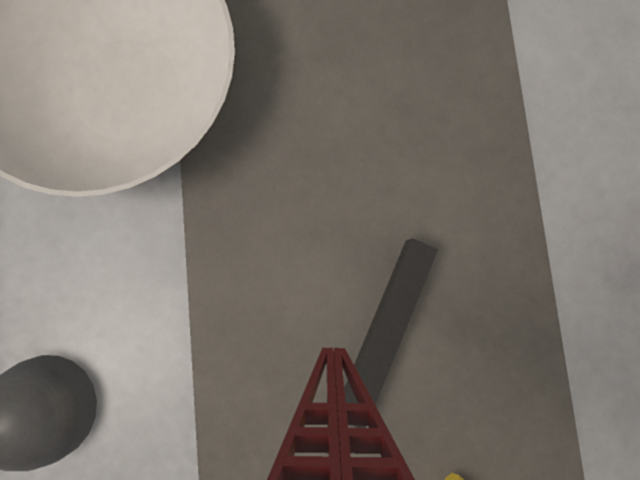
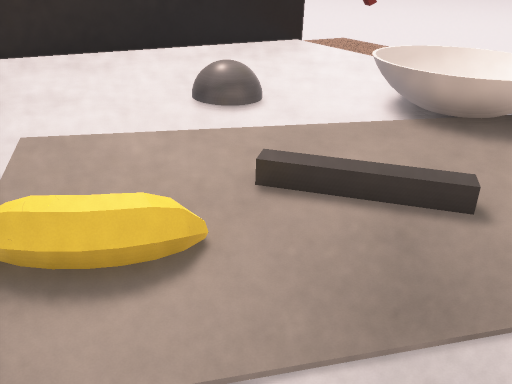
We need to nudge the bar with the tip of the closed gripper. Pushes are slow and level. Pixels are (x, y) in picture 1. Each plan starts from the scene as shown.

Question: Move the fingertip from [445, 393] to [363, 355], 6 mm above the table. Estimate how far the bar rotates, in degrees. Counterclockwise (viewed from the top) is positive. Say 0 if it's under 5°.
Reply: -19

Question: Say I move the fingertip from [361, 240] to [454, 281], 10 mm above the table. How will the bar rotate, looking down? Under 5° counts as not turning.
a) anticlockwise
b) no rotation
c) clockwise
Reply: c

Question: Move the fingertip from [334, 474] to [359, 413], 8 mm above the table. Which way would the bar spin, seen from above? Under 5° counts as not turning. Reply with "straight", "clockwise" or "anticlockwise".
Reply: straight
